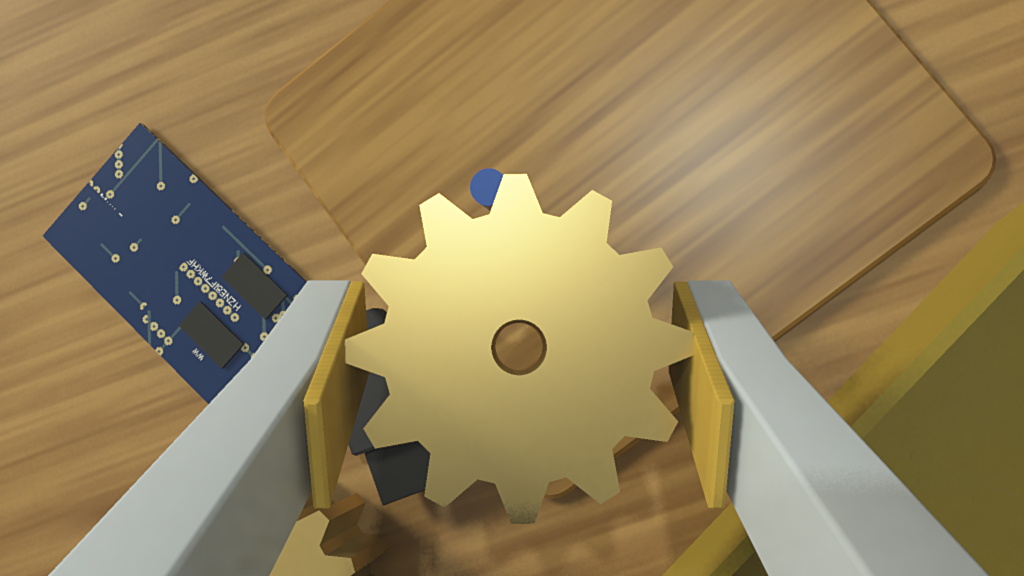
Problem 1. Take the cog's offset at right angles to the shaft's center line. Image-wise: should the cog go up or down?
Up
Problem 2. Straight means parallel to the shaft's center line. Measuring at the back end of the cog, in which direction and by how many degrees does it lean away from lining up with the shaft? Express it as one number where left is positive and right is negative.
-8.9°
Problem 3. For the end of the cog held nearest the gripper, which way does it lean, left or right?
right
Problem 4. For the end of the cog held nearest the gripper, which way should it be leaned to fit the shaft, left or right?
left
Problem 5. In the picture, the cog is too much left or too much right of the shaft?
Too much right
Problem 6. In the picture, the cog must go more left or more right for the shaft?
More left
